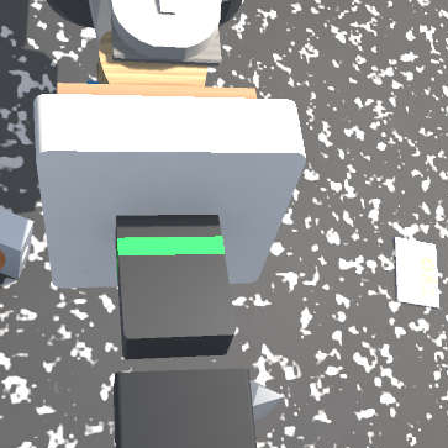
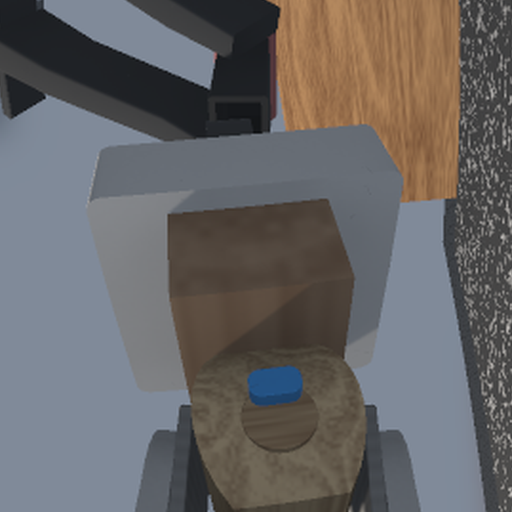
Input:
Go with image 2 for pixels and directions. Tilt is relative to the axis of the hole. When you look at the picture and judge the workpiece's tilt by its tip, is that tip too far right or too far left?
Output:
The tip is too far left.

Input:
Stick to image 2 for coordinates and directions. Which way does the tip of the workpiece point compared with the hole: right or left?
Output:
Left

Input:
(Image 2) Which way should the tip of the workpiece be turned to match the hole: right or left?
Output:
Right

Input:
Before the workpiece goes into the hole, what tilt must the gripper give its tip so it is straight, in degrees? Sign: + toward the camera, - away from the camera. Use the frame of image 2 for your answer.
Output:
+2°

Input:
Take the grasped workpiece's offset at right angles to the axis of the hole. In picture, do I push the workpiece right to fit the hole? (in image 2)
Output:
Yes

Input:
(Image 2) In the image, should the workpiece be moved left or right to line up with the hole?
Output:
Right
